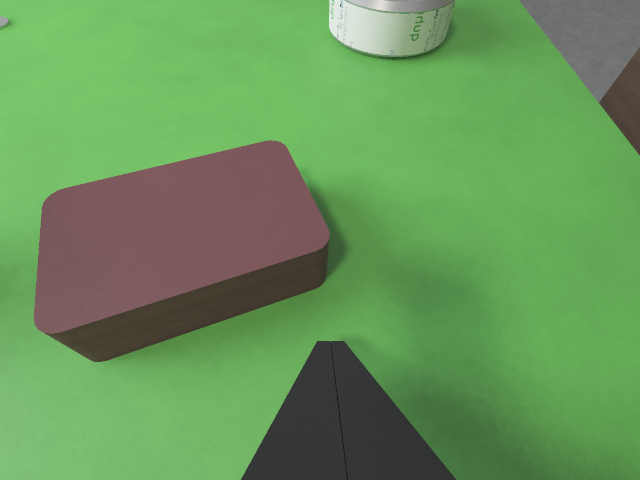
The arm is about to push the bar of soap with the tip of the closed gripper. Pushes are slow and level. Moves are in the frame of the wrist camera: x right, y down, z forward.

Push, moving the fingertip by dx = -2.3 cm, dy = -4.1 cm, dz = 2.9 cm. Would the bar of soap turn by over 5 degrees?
Yes.
